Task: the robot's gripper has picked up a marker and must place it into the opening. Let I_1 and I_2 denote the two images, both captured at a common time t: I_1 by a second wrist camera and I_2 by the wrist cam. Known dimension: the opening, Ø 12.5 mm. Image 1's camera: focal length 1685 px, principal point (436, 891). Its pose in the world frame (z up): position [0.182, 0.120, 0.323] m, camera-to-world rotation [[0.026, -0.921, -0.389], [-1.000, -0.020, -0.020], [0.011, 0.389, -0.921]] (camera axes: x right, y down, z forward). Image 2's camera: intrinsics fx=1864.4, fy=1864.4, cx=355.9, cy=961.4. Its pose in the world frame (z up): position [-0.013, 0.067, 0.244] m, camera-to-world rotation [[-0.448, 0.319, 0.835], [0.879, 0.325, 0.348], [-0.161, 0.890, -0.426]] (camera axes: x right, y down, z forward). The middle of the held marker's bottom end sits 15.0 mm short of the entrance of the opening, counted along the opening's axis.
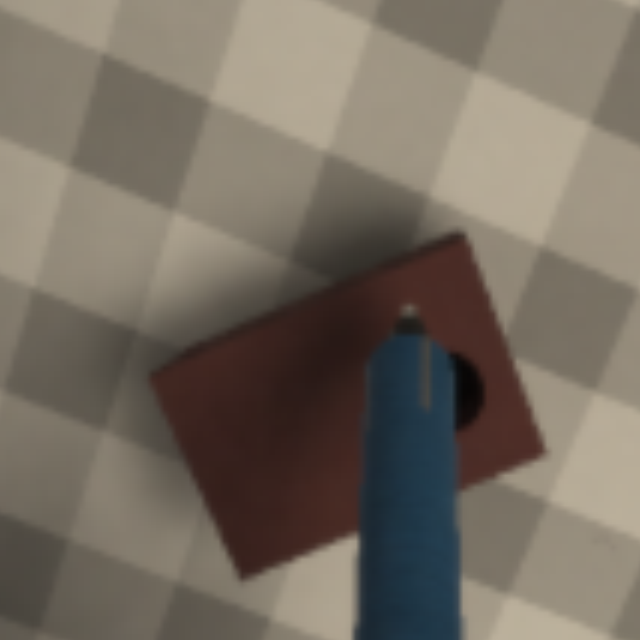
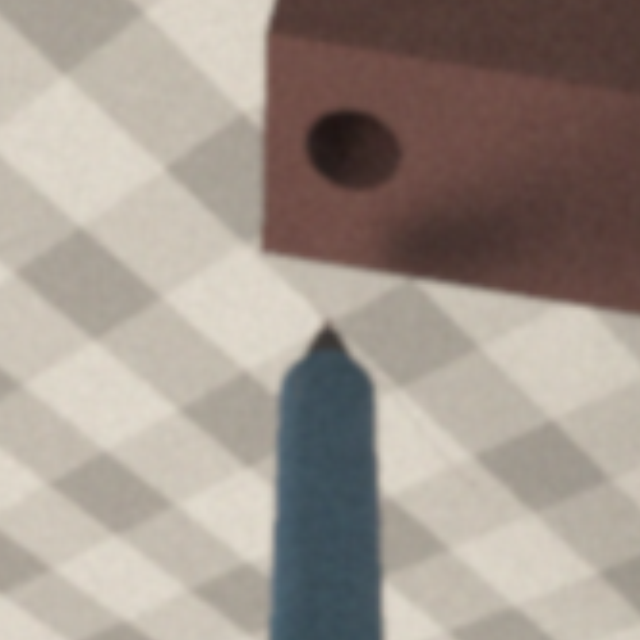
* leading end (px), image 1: (409, 308)
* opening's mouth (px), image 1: (444, 393)
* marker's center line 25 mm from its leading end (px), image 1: (409, 394)
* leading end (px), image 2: (327, 322)
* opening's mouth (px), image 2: (353, 150)
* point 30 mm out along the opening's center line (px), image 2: (313, 326)
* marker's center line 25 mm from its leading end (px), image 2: (327, 417)
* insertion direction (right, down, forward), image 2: [0.16, -0.89, 0.43]
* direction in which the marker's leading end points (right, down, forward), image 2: [-0.01, -0.70, 0.71]
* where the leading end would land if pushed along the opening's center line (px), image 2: (346, 238)
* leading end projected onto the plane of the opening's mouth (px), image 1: (409, 301)

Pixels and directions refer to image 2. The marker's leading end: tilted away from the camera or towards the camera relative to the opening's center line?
away

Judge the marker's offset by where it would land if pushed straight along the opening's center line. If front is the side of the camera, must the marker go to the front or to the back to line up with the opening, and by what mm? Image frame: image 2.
To the front, 14 mm.

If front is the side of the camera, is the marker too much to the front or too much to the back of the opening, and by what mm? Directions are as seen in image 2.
Too much to the back, 14 mm.

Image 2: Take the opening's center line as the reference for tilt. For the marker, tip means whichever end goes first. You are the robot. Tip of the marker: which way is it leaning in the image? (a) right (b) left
b

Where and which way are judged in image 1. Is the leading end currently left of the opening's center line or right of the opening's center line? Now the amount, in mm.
5 mm left

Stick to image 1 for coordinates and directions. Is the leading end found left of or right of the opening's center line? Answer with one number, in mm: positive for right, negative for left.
-5
